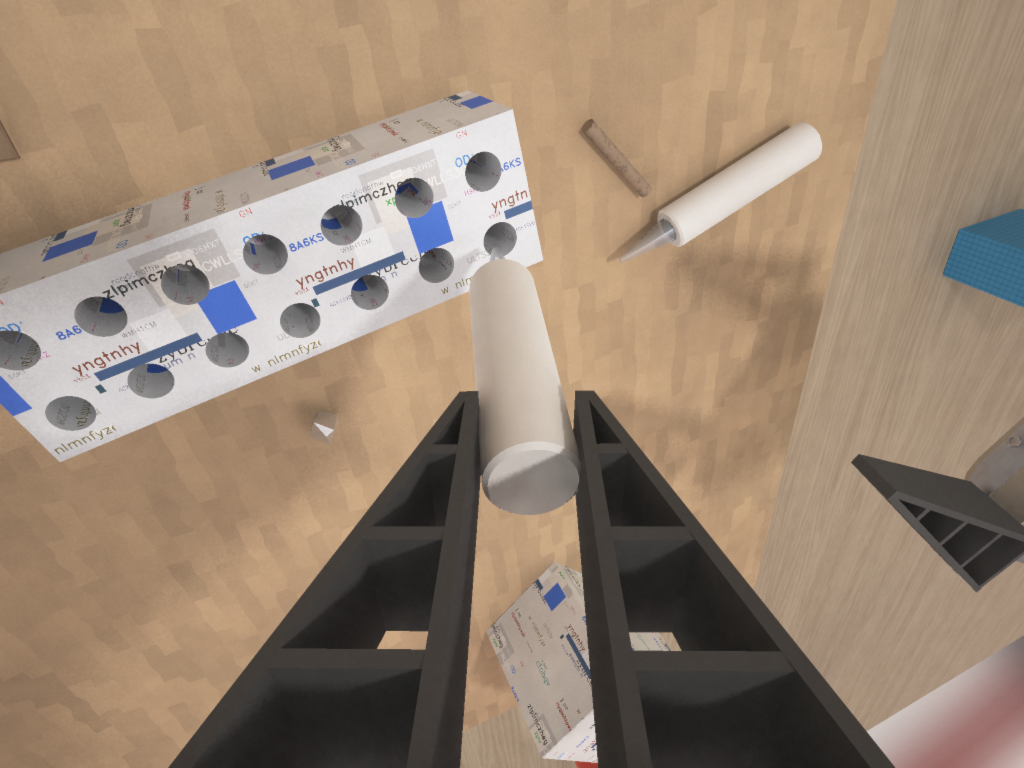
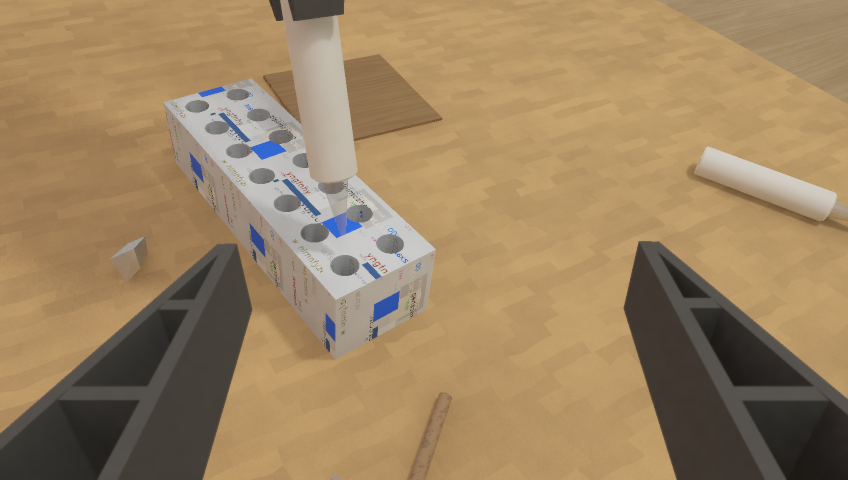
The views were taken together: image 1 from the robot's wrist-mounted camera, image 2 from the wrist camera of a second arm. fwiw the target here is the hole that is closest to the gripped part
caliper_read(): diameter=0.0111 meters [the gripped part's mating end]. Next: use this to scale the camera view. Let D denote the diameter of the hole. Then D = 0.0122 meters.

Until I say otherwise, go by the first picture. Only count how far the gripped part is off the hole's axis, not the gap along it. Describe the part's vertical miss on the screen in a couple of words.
Too far up

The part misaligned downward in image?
No

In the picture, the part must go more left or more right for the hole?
More right

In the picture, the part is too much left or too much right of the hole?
Too much left

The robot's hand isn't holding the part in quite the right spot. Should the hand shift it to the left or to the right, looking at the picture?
It should shift it to the right.

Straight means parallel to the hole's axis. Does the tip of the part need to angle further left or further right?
Further left

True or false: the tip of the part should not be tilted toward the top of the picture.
True

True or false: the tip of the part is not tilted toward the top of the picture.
False
